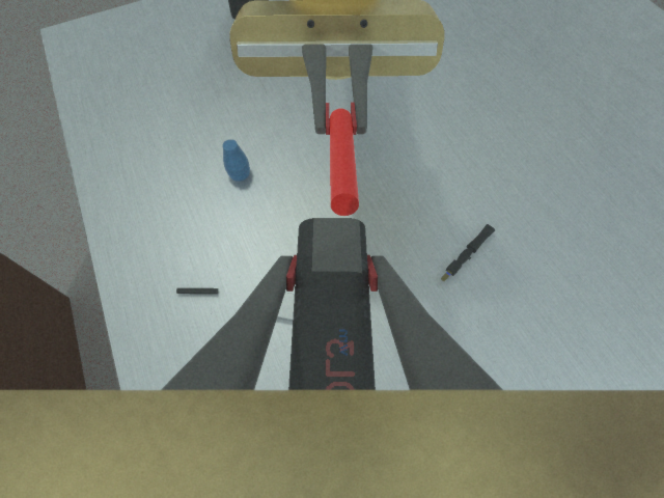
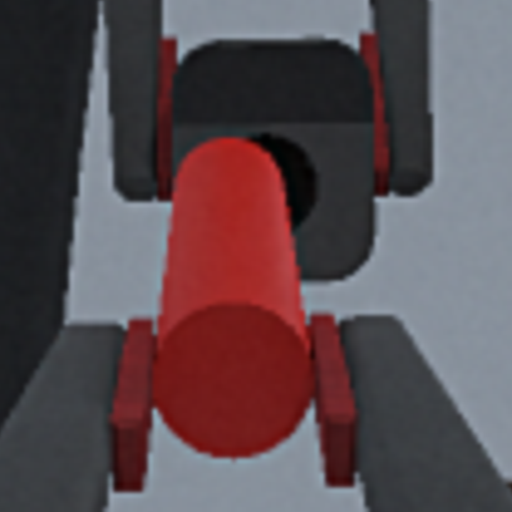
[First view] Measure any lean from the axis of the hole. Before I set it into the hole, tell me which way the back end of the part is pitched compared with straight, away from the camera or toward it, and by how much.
Away from the camera by 8.8°

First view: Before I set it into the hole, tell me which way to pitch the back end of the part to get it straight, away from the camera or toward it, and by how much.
Toward the camera by 8.8°

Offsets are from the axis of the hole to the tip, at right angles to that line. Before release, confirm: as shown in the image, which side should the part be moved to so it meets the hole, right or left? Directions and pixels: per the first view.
Left

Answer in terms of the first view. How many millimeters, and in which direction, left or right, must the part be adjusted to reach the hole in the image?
3.9 mm, left
